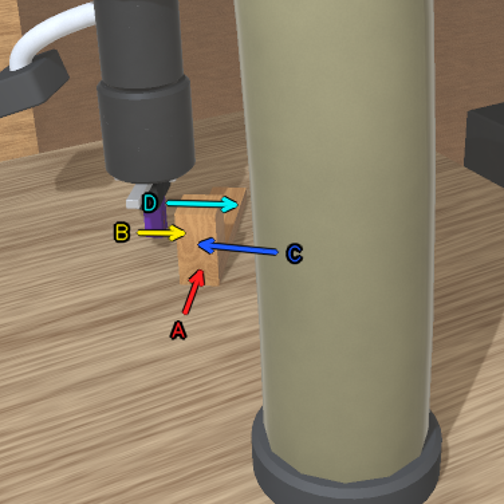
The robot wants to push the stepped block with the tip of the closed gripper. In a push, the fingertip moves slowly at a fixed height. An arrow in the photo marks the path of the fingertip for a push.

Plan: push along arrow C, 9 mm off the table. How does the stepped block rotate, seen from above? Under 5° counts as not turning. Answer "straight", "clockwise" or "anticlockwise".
clockwise
